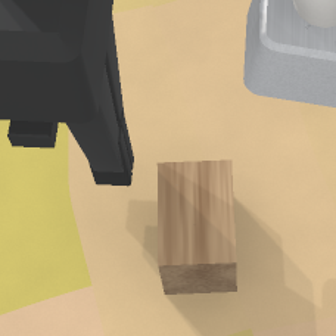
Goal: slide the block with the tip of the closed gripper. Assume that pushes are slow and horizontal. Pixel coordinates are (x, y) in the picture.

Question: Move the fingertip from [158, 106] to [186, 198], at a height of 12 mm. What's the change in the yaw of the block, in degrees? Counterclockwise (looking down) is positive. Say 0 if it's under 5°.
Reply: 0
